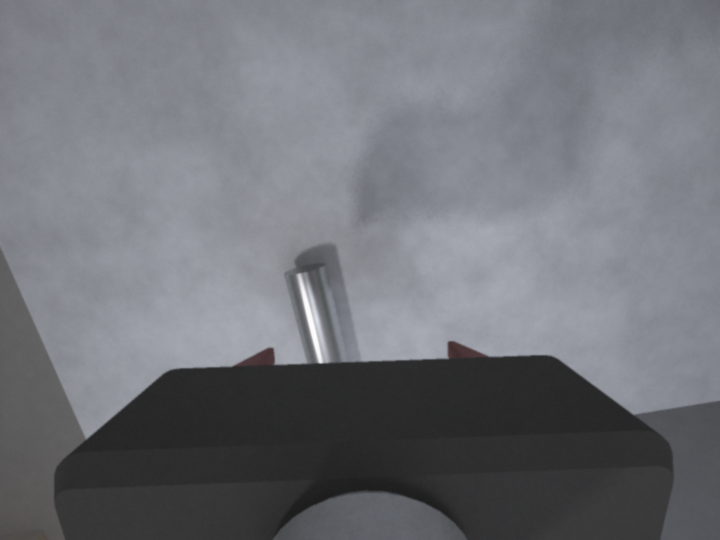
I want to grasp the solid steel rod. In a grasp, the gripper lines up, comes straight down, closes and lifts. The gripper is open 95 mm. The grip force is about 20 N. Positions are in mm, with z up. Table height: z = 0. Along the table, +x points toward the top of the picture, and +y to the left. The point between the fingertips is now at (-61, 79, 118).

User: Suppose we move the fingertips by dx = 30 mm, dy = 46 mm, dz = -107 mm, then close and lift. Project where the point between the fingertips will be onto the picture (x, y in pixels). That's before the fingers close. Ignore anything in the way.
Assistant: (307, 262)

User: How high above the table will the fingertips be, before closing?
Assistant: 11 mm

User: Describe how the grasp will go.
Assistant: It slips out as the fingers close.

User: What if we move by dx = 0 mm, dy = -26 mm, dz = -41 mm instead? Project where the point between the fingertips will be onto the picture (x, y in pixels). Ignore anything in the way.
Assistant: (397, 322)

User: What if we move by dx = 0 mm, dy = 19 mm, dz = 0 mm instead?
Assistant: (327, 351)
